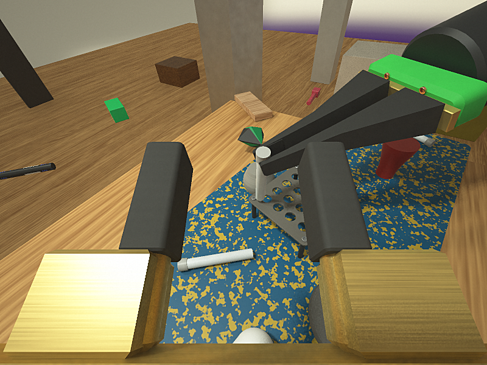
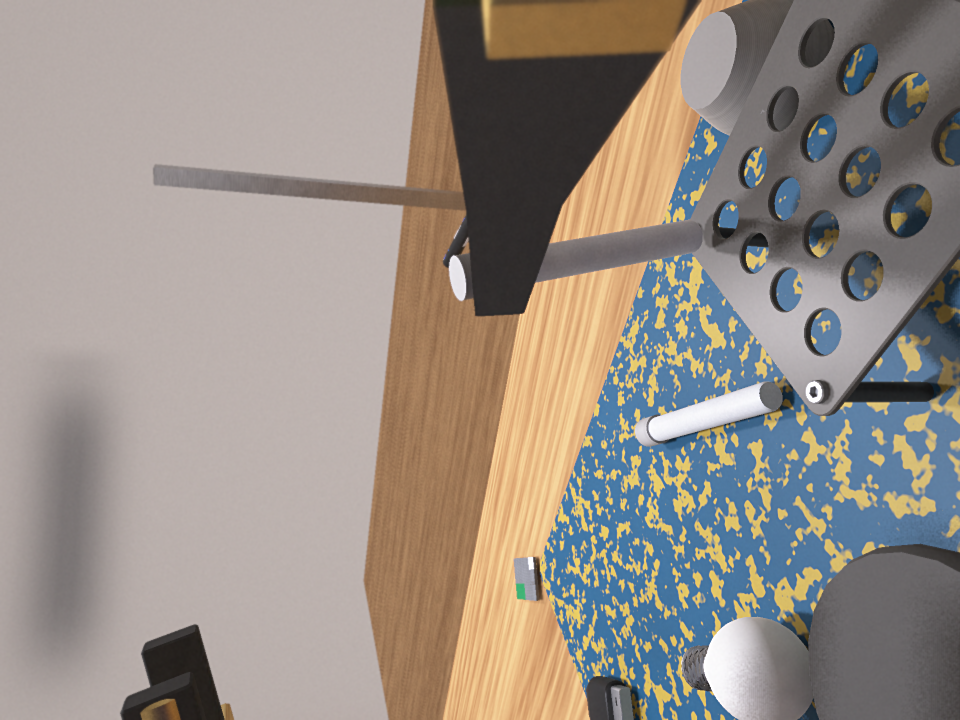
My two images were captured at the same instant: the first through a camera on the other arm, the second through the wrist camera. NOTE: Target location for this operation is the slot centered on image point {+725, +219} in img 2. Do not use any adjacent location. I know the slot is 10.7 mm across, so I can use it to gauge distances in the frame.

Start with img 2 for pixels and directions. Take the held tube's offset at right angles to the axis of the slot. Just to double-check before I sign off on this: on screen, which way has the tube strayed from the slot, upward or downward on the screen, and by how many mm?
Downward, 5.2 mm
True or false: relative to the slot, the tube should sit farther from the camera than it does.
False
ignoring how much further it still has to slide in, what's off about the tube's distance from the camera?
it's too far
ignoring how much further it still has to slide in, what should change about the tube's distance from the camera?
make it closer
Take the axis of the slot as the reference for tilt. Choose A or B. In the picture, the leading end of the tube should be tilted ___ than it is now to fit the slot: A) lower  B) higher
A
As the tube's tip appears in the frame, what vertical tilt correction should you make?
Tip tilted down
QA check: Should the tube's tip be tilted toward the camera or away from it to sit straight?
The tip should be tilted 5° toward the camera.
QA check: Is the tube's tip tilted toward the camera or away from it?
The tip is tilted 5° away from the camera.
